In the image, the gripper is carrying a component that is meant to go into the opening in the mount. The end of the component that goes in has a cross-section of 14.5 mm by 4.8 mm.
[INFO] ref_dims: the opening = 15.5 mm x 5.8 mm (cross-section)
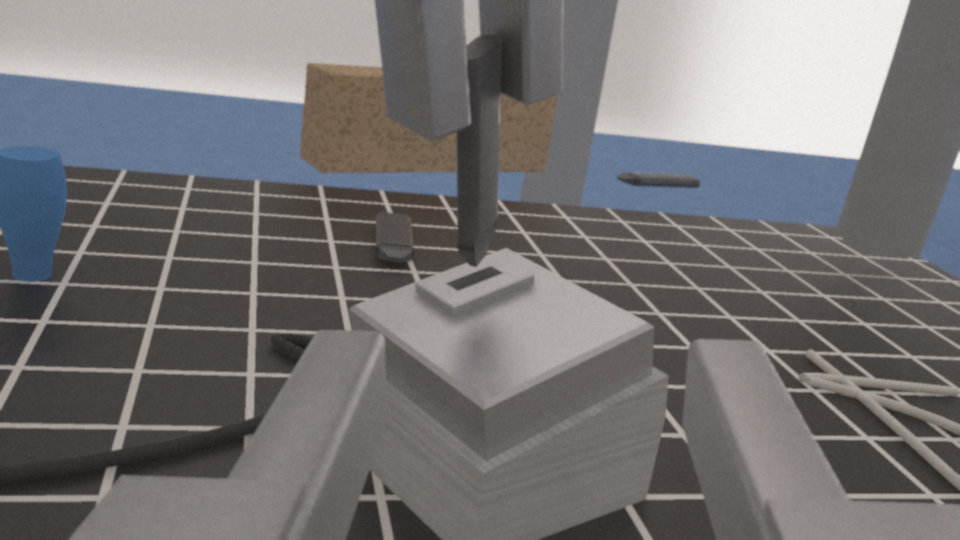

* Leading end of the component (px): (477, 260)
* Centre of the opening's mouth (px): (474, 278)
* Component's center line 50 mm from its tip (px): (478, 82)
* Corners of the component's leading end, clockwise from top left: (478, 253), (485, 255), (476, 267), (469, 265)
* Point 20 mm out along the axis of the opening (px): (471, 210)
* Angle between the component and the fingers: 3°
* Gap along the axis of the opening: 7 mm
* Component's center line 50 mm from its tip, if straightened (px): (469, 75)
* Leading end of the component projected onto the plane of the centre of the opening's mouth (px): (478, 283)
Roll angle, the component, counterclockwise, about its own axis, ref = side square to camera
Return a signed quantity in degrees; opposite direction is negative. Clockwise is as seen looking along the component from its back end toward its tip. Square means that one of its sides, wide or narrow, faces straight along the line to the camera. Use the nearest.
-24
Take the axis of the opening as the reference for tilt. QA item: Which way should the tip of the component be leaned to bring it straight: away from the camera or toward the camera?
The tip should be leaned 6° toward the camera.
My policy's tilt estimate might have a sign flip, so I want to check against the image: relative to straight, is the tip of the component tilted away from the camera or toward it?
The tip is tilted away from the camera.
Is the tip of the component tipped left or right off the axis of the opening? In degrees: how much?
Left, 2°
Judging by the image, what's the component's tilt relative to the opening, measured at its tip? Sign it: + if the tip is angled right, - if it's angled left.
-2°
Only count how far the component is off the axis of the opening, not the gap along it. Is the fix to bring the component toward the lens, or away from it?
Away from the lens, 3 mm.
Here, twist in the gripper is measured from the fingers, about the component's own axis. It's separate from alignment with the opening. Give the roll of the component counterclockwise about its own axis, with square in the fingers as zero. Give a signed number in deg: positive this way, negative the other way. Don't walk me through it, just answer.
29
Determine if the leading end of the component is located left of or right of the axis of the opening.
Right
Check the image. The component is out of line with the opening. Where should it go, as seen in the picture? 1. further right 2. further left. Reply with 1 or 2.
2
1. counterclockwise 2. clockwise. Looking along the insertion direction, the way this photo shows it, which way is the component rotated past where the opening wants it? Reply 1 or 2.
1
